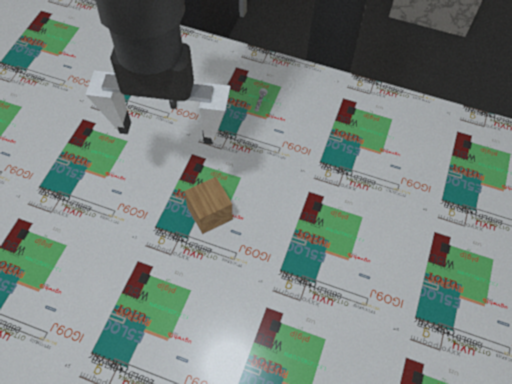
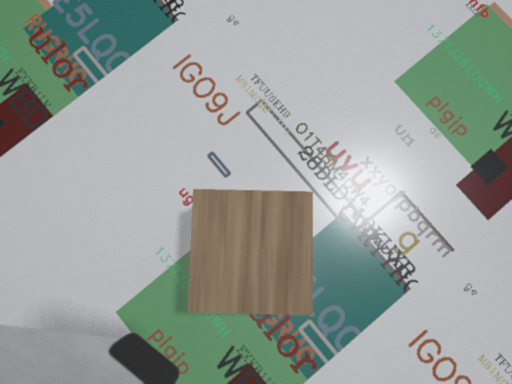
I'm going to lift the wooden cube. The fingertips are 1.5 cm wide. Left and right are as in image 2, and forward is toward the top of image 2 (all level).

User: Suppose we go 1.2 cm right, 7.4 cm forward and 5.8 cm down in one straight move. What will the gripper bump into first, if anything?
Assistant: Nothing
